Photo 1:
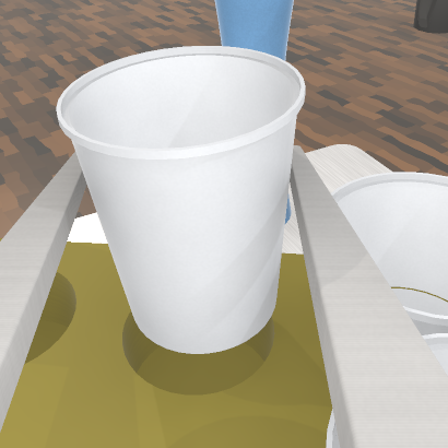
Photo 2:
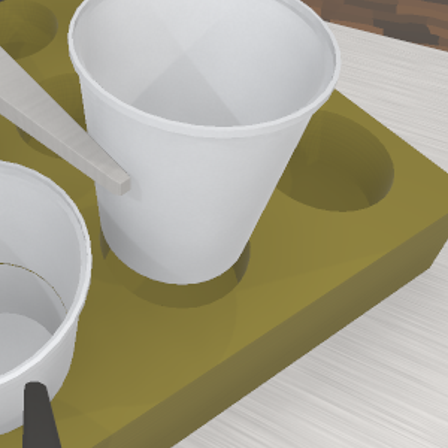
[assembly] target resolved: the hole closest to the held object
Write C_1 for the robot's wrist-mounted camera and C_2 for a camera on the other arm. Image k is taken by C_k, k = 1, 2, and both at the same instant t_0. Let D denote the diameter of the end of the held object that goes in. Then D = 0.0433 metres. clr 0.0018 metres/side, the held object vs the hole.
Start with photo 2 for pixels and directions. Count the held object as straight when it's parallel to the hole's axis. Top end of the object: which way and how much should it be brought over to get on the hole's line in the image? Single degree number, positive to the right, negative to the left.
-2°
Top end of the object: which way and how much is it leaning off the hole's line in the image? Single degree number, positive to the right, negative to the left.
2°
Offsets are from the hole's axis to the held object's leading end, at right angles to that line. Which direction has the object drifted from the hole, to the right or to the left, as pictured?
It has drifted to the left.
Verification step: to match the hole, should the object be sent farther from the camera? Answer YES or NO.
YES
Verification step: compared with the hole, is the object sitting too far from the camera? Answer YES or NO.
NO
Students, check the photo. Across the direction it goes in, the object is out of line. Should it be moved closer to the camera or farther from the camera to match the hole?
Farther
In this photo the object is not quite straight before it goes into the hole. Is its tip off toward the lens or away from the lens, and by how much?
Toward the lens, 2°
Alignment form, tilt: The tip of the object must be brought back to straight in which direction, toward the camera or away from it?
The tip must be brought back 2° away from the camera.
